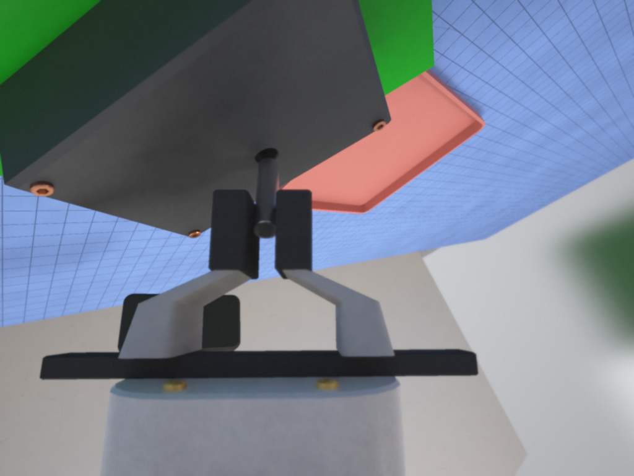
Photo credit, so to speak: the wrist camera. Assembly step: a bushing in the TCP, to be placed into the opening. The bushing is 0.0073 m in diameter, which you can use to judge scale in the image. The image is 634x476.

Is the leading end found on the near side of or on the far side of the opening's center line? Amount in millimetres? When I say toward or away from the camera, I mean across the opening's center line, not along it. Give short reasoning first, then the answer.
Leading end at (268, 166), opening at (266, 156)
Gap along the axis ≈ 3.1 mm
Pushed straight in, it lands at (265, 159)
Its miss has a component of 2.6 px to the far side
Scale that way ≈ 1.6 px/mm
Offset = 2.6 / 1.6 = 1.6 mm
So: Far side, 1.6 mm

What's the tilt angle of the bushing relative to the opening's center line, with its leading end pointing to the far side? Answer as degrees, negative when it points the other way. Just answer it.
27

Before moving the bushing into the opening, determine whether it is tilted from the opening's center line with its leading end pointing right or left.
Right

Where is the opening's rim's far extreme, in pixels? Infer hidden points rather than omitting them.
(269, 162)

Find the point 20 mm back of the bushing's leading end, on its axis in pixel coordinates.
(267, 203)

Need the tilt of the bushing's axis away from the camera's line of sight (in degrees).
35°

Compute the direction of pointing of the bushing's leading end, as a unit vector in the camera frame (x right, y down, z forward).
[-0.07, -0.72, 0.69]

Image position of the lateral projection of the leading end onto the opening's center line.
(269, 163)
